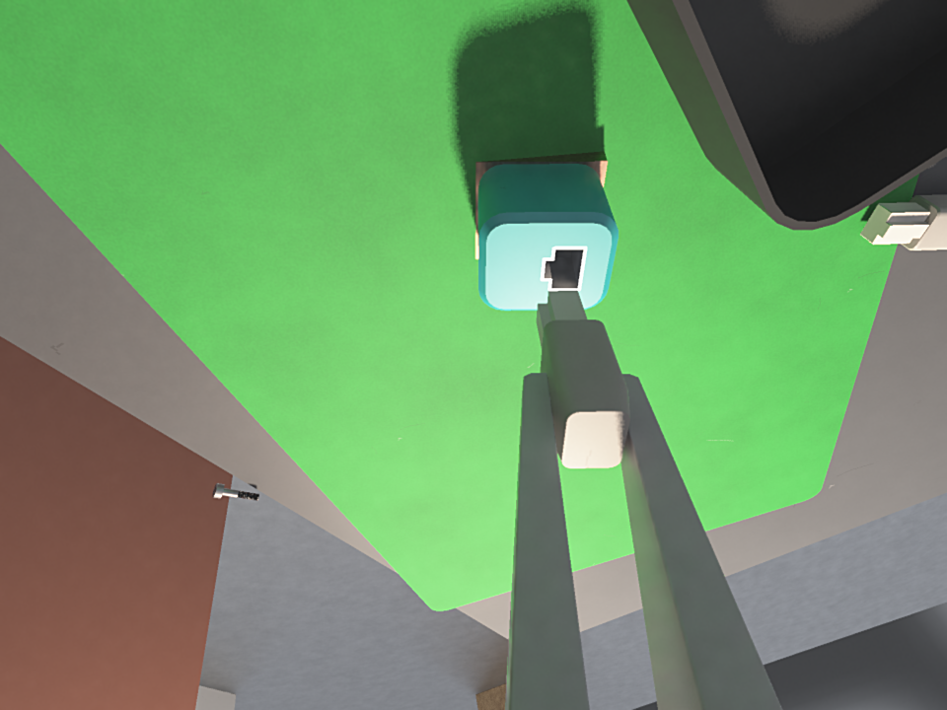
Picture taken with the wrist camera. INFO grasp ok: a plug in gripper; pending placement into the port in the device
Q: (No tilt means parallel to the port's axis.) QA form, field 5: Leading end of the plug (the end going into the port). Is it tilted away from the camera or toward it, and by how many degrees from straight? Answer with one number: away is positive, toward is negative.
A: 6°
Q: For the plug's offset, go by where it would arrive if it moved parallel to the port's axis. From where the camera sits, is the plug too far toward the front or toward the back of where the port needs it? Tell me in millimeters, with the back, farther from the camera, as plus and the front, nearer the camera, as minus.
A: -3 mm
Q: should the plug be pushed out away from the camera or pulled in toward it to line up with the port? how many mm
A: pushed out away from the camera, 3 mm
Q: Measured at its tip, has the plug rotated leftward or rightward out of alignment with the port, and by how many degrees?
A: Leftward, 3°
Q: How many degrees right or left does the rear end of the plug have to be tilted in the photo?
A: 3° left.
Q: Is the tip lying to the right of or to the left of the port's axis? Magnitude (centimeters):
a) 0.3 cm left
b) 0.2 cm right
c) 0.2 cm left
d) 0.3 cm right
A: a
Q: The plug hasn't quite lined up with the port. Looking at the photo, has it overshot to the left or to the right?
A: It has overshot to the left.
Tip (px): x=560, y=311
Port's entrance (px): x=566, y=269
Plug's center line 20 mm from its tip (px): x=574, y=365
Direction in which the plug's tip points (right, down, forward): [-0.02, -0.60, 0.80]
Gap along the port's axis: 1.9 cm
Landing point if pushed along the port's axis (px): x=552, y=263
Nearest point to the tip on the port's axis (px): x=576, y=317
